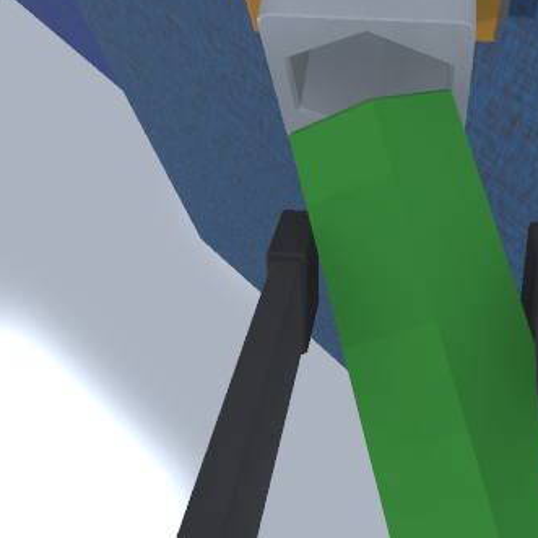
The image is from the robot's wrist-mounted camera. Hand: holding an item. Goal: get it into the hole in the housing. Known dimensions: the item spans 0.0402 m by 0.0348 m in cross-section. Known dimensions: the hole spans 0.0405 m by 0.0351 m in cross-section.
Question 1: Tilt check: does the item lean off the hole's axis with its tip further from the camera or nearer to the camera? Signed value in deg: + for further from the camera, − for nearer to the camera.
-18

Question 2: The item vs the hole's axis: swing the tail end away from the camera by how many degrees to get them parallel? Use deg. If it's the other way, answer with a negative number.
-18

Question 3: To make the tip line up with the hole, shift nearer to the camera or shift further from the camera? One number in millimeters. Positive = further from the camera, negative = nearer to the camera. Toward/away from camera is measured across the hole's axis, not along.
0.8

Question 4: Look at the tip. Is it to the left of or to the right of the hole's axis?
Right

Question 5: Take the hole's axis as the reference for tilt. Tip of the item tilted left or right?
Left

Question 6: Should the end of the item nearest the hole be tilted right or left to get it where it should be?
right

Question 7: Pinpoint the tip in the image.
[370, 120]

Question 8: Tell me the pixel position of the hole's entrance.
[370, 89]

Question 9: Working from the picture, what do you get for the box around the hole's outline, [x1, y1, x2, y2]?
[289, 37, 449, 132]

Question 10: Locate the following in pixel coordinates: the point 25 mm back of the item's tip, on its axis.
[403, 232]

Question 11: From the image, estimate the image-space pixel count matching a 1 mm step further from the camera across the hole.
2.4

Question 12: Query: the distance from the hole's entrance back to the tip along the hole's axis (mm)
8.8

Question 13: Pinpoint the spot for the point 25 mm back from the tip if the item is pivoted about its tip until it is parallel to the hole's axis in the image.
[360, 228]

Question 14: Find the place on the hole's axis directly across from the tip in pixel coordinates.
[367, 122]

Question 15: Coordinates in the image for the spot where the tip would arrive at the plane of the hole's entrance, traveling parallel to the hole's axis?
[374, 87]
